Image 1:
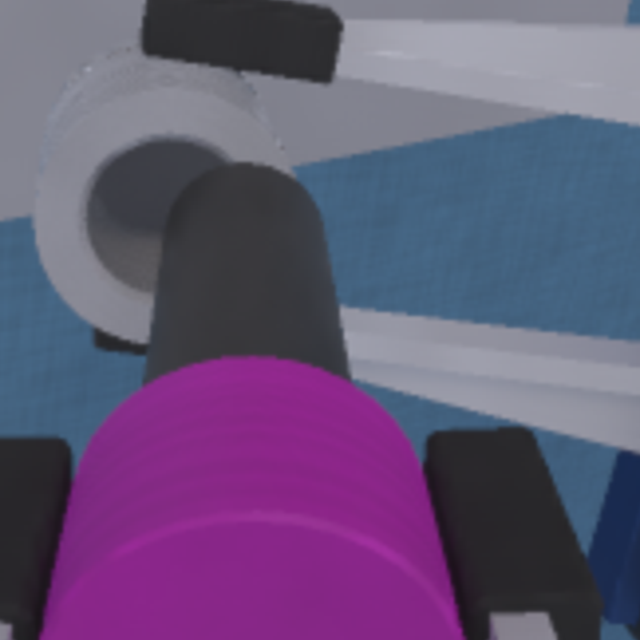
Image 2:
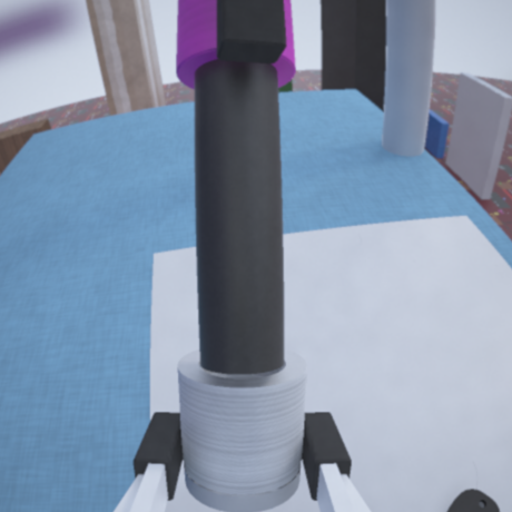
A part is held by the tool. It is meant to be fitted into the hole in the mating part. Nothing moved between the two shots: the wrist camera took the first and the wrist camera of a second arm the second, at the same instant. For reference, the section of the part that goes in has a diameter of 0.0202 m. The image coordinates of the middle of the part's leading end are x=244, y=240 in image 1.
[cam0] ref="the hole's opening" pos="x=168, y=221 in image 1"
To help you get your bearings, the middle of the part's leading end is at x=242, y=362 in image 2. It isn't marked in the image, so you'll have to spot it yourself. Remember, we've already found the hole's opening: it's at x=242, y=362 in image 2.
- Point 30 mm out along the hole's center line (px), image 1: x=182, y=306
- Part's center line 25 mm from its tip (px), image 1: x=245, y=313
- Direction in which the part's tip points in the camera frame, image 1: [0.01, -0.24, 0.97]
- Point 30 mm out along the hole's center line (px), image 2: x=242, y=247
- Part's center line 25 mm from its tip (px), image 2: x=240, y=257
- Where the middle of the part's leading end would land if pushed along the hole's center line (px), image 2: x=242, y=375
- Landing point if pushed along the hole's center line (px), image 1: x=242, y=231

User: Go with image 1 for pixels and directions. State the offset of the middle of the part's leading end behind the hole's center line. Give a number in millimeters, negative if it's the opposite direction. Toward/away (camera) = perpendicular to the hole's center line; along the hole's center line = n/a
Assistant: 3.6

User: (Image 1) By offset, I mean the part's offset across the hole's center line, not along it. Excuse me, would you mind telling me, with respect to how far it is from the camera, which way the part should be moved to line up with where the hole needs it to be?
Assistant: Nearer the camera

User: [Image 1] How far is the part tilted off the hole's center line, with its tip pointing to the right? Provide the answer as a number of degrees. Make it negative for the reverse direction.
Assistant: 5

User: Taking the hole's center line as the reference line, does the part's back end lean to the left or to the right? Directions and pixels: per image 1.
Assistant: Left

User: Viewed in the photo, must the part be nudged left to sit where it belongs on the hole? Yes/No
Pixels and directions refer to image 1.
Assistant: Yes
